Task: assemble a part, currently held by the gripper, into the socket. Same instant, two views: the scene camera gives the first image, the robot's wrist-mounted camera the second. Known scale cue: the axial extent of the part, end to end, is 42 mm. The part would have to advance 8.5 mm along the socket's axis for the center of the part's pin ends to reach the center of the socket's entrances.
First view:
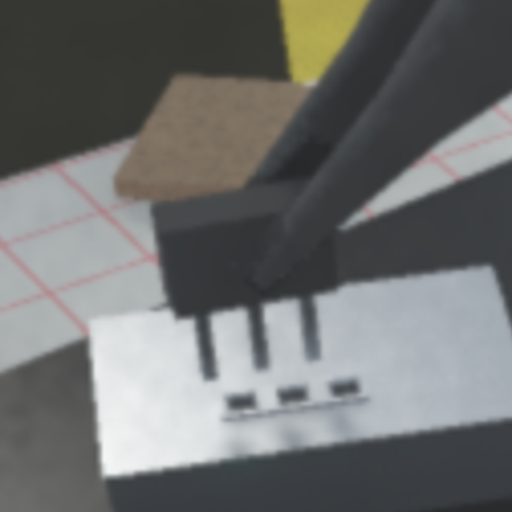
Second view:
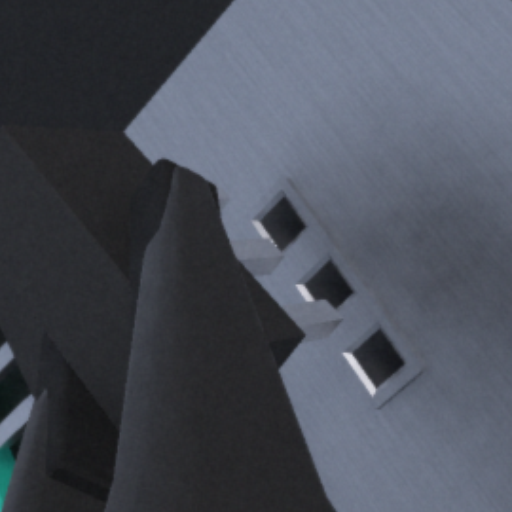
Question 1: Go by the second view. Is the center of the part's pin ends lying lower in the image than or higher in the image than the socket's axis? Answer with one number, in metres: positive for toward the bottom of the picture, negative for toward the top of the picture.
-0.005
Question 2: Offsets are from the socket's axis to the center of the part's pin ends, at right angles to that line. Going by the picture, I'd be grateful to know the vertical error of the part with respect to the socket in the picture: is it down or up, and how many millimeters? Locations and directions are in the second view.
Up, 5 mm
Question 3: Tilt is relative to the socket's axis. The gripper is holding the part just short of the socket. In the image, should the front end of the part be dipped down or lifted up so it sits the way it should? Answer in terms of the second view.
down
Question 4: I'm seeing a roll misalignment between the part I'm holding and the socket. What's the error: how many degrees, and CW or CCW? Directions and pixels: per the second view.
7.8° CCW
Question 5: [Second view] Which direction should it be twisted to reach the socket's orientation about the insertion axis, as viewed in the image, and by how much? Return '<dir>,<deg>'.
clockwise,7.8
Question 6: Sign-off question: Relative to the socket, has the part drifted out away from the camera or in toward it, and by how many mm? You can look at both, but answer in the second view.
Out away from the camera, 3 mm
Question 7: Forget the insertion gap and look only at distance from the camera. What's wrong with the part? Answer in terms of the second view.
Too far from the camera.
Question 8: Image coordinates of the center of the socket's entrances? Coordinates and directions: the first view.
(292, 394)
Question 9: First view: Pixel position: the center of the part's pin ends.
(261, 366)
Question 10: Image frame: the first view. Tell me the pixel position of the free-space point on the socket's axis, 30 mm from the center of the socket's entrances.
(274, 282)
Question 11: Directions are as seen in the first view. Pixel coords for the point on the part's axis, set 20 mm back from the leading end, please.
(251, 291)
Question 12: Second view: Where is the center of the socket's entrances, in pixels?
(325, 289)
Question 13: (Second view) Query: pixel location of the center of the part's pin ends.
(269, 256)
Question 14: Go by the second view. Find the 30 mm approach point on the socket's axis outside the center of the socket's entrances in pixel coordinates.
(195, 300)
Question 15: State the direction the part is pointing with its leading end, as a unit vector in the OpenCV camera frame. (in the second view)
[0.66, 0.05, 0.75]
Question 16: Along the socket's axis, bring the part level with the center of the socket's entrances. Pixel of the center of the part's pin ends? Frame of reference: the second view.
(303, 254)
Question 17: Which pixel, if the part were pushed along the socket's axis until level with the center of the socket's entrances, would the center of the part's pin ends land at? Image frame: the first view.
(266, 397)
